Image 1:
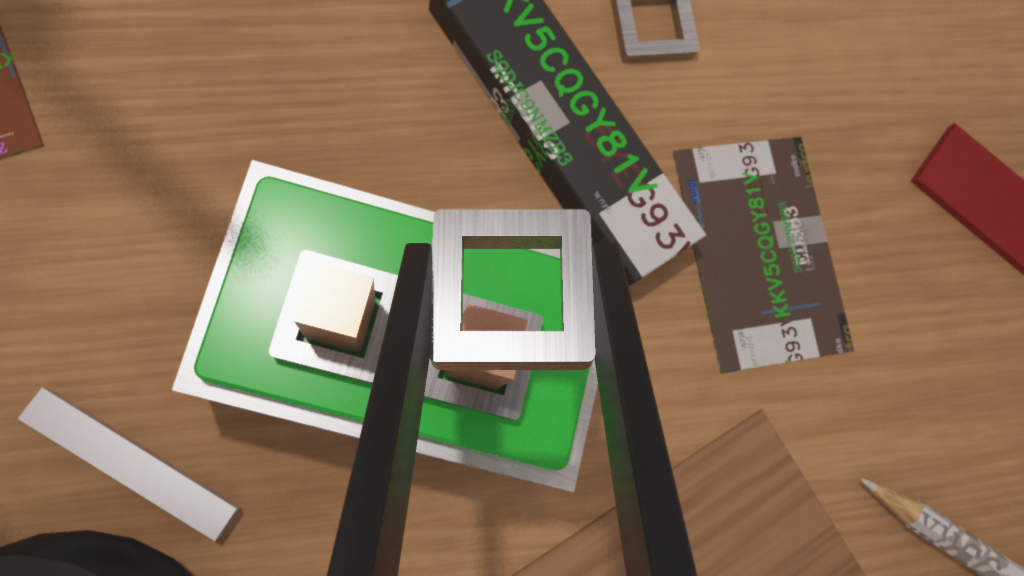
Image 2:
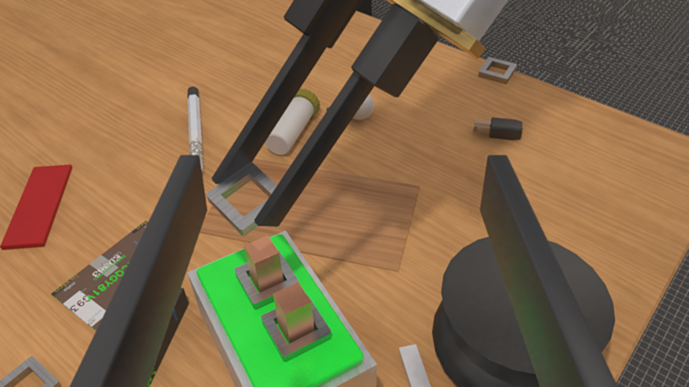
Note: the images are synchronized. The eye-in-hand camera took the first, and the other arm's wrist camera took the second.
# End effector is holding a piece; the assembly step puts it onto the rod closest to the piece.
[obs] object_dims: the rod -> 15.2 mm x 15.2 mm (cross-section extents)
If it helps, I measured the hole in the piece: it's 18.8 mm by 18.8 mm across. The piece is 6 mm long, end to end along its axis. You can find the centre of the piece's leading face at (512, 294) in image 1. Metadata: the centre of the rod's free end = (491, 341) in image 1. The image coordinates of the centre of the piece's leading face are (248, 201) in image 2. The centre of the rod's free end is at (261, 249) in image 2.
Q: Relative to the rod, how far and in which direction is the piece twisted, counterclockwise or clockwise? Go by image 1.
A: It's twisted 13° counterclockwise.
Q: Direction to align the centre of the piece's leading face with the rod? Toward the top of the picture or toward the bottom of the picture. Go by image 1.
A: down
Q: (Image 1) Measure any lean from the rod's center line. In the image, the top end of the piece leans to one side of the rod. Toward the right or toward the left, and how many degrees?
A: Toward the left, 9°
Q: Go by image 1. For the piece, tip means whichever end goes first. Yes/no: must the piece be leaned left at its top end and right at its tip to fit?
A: no
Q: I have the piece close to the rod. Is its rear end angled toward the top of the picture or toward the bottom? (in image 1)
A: Top
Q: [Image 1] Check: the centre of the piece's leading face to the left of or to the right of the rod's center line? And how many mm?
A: left, 1.4 mm
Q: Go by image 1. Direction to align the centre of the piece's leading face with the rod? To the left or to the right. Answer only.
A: right
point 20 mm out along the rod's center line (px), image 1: (502, 328)
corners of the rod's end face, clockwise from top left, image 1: (468, 303), (528, 319), (513, 379), (452, 363)
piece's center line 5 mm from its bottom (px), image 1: (512, 285)
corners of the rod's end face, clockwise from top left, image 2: (243, 245), (268, 235), (279, 252), (254, 263)
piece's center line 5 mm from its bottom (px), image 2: (247, 196)
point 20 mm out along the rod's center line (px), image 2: (257, 225)
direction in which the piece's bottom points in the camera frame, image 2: [0.01, 0.56, 0.83]
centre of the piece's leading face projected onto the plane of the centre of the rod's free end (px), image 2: (258, 253)
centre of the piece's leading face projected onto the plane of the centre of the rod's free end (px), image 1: (485, 327)
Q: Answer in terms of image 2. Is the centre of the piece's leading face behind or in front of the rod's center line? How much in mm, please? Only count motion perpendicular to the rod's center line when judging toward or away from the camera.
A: in front, 2.9 mm
